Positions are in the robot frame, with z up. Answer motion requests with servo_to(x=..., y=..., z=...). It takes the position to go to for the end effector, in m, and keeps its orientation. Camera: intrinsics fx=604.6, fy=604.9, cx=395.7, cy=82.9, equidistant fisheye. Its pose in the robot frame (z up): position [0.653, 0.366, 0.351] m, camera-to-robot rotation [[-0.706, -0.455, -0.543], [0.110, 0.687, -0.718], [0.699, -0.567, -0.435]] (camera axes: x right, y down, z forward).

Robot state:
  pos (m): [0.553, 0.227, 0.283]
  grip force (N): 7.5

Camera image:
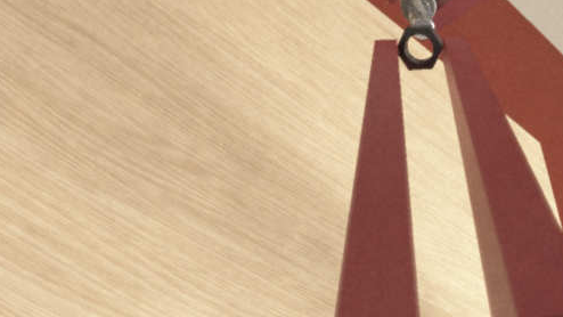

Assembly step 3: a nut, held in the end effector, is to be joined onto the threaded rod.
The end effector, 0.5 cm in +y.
servo_to(x=0.553, y=0.232, z=0.283)
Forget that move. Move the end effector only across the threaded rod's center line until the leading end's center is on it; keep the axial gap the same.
servo_to(x=0.552, y=0.227, z=0.284)
